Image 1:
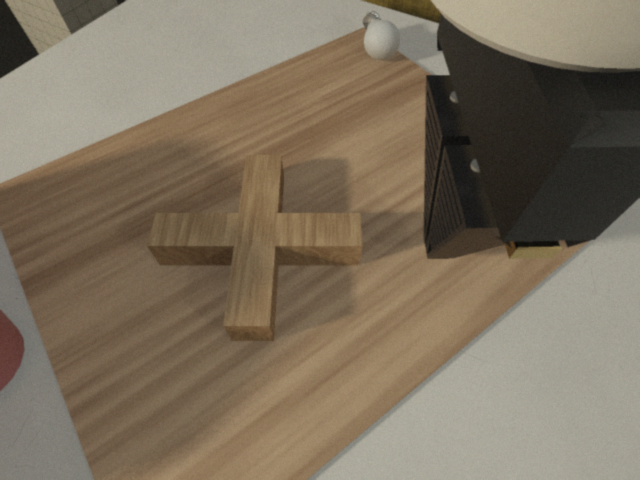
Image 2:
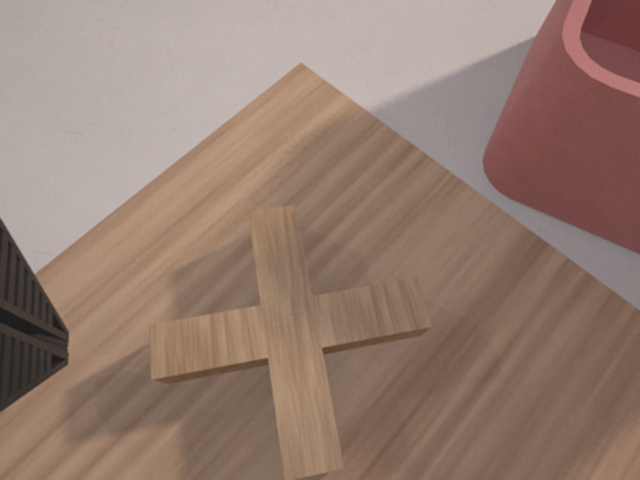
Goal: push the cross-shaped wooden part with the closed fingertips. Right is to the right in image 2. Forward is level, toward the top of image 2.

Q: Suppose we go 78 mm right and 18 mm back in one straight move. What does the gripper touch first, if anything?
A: The cross-shaped wooden part
